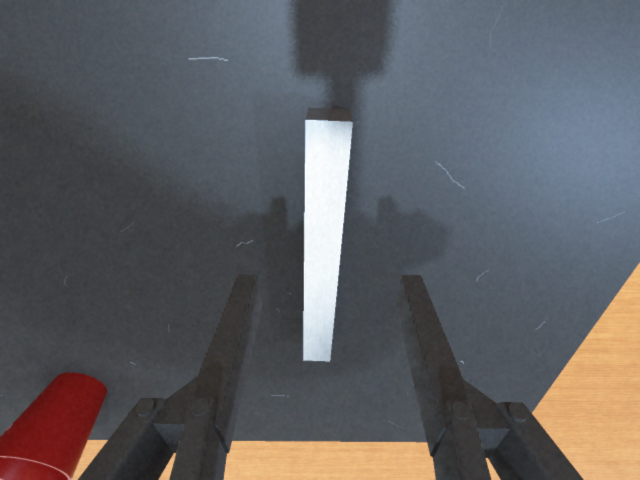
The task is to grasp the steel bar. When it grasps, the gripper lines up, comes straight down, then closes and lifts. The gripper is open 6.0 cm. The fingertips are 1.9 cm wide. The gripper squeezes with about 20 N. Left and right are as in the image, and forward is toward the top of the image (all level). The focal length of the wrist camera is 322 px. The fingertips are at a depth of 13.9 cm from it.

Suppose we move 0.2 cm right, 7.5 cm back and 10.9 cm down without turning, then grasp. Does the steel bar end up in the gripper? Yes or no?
Yes

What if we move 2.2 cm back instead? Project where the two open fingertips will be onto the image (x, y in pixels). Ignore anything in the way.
[264, 323] and [391, 324]

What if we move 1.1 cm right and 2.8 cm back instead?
[289, 332] and [413, 332]

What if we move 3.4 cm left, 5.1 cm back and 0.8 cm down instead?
[210, 345] and [319, 346]
